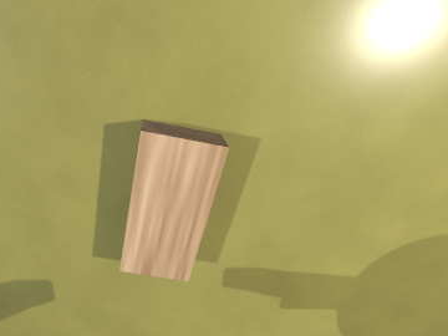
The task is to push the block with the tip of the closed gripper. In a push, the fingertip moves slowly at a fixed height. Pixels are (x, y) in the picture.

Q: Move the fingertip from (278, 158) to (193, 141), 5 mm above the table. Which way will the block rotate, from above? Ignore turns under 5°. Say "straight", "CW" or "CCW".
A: CCW
